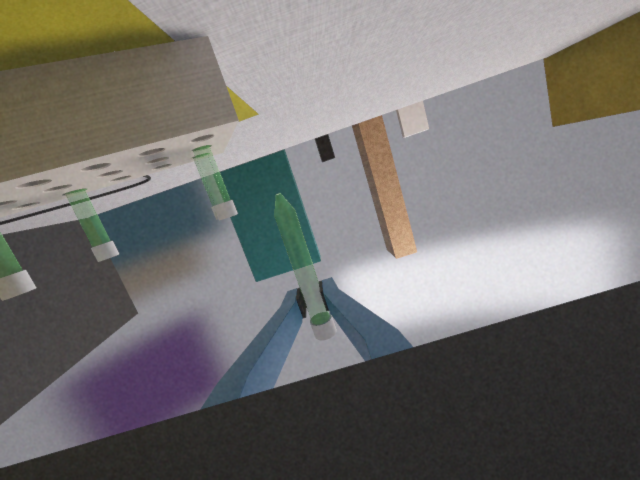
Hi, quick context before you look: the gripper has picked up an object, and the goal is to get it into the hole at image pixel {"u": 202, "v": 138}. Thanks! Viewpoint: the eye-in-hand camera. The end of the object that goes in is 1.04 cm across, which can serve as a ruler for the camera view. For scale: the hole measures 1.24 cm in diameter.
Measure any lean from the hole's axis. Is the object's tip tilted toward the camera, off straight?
Yes.
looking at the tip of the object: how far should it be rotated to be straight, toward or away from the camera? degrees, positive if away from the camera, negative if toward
+5°
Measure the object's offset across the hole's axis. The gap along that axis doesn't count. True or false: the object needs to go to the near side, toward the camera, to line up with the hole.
False
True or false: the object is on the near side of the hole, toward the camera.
True
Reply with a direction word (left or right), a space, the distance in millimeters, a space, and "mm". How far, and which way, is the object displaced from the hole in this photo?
right 25.7 mm
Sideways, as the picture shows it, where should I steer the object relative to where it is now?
Further left
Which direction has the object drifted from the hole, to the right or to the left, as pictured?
It has drifted to the right.
